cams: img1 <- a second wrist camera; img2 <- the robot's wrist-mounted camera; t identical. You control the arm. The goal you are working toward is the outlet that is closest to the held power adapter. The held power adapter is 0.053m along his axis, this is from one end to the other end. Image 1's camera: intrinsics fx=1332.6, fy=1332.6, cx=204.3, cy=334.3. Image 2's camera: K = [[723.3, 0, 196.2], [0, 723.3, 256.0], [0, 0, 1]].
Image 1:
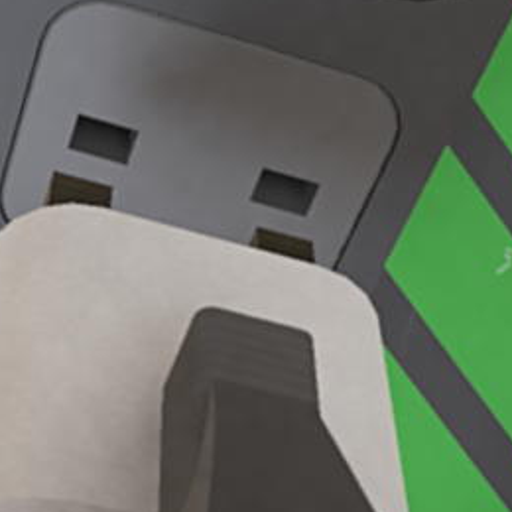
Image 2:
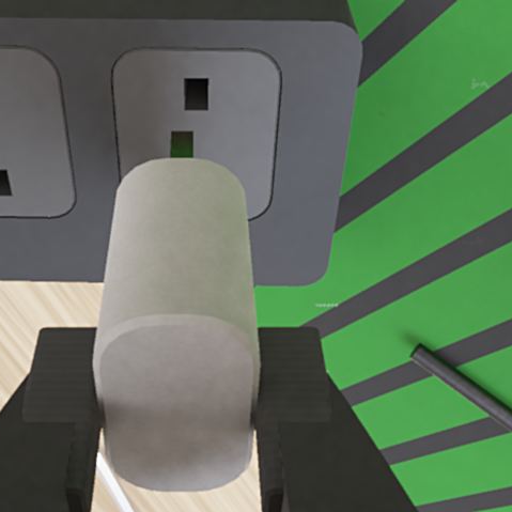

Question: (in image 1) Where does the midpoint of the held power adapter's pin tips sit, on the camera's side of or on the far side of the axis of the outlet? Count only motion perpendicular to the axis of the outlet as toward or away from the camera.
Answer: camera's side
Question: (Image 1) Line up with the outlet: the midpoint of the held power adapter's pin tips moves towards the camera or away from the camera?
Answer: away
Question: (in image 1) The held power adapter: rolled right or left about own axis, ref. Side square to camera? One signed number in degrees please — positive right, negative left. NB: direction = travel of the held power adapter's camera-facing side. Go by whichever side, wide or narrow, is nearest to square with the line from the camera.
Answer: 17
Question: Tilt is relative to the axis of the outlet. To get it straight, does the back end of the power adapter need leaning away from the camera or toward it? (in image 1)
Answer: Toward the camera
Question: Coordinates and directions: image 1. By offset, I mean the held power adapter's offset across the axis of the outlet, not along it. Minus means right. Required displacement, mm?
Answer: -1 mm
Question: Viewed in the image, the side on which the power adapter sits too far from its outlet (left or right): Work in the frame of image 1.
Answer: Left
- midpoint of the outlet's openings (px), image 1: (195, 166)
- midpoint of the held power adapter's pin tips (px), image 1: (180, 218)
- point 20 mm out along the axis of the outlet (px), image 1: (192, 267)
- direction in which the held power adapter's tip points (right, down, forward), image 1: [0.00, -0.65, 0.76]
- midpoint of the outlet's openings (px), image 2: (196, 142)
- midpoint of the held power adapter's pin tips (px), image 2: (183, 193)
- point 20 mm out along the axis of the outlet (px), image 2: (193, 200)
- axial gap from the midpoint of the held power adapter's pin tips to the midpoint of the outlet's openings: 15 mm
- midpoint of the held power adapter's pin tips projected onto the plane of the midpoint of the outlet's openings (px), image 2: (186, 151)
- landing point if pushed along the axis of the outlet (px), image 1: (182, 146)
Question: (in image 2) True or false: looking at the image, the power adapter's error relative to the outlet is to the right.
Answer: False
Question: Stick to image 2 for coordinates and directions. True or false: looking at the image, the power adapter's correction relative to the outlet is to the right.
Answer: True
